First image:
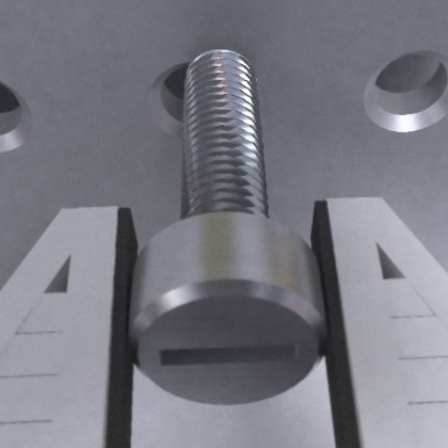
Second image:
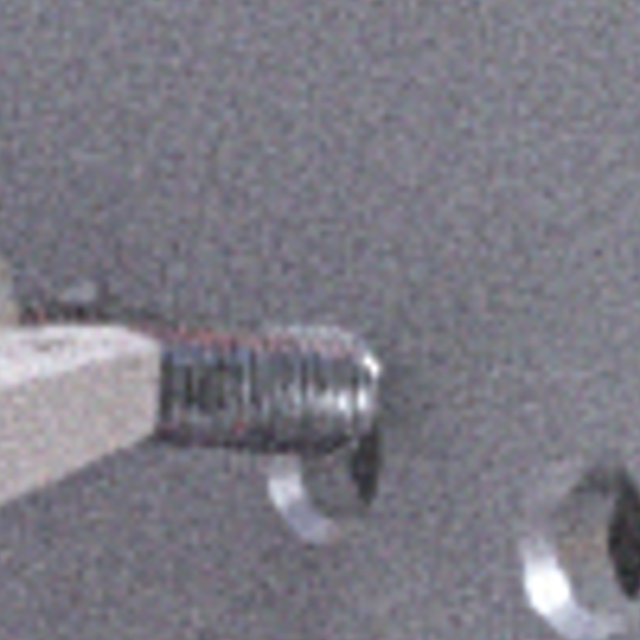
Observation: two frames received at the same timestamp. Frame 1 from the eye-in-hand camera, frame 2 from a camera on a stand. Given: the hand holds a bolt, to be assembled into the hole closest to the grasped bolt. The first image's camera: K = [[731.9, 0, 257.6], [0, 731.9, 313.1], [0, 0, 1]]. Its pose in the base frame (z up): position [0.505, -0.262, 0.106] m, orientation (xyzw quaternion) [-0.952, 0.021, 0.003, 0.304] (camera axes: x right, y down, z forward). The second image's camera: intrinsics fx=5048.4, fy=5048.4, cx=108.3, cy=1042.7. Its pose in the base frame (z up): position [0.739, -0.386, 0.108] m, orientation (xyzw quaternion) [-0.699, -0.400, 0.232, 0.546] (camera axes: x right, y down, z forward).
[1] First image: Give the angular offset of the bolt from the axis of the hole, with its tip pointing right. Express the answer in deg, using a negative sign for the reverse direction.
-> +0.4

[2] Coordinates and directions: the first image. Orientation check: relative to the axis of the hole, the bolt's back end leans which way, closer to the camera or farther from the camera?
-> Closer

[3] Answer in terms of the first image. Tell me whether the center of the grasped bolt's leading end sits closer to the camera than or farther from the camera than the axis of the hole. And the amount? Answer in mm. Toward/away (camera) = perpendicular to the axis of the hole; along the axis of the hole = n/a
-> 4 mm closer

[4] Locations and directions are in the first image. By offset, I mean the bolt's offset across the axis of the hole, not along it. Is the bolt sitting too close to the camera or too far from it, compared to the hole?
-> Too close
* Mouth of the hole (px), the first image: (197, 104)
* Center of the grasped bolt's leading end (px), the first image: (220, 80)
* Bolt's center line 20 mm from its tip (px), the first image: (224, 202)
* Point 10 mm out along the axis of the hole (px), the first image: (198, 164)
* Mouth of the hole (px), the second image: (322, 451)
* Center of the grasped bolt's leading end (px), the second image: (339, 393)
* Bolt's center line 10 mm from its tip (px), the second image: (211, 382)
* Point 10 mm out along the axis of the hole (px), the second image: (193, 455)
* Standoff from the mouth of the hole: 2 mm
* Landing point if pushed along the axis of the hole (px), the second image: (359, 393)
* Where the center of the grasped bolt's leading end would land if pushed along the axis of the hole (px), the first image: (220, 71)

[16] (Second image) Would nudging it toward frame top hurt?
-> Yes
